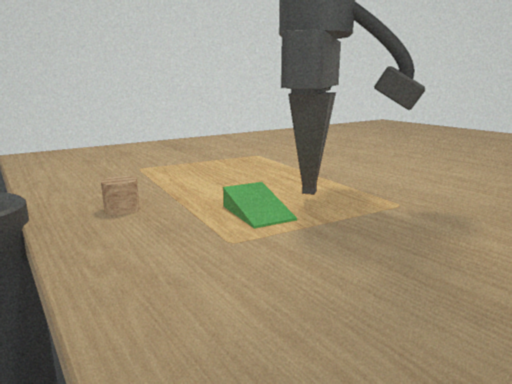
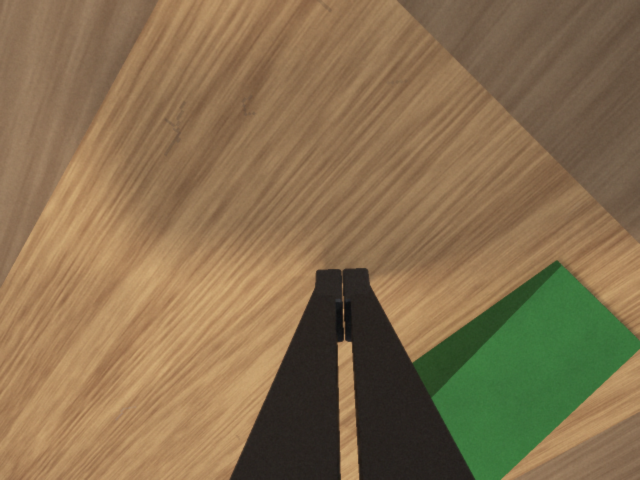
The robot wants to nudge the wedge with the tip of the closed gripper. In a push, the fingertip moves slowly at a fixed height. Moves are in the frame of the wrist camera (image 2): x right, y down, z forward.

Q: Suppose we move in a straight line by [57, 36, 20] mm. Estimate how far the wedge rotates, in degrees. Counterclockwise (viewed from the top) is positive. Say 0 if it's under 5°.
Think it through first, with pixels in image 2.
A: The push goes from [342, 288] to [514, 392].
In image 2, it goes mostly right.
The center of mass is at [490, 393]. Projected to the push's height, it's at [492, 398].
The push's line passes above the center of mass.
Pushing right, above the center of mass, turns it clockwise.
Answer: -26

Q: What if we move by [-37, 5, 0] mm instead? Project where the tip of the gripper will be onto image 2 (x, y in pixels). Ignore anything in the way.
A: [210, 305]
